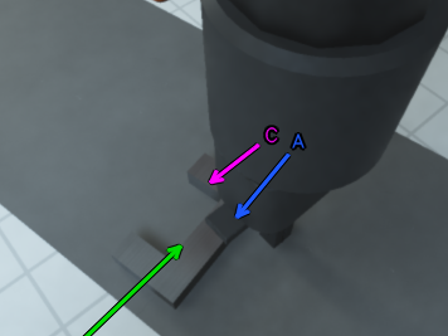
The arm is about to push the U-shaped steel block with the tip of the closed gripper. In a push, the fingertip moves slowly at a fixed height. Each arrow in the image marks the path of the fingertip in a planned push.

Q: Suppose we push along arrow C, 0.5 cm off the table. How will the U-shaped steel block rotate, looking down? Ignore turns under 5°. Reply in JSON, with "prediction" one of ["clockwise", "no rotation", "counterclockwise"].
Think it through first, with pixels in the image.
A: The push goes from (257, 145) to (211, 181).
In the image, it goes mostly left.
The center of mass is at (197, 230).
The push's line passes above the center of mass.
Pushing left, above the center of mass, turns it counterclockwise.
Answer: {"prediction": "counterclockwise"}
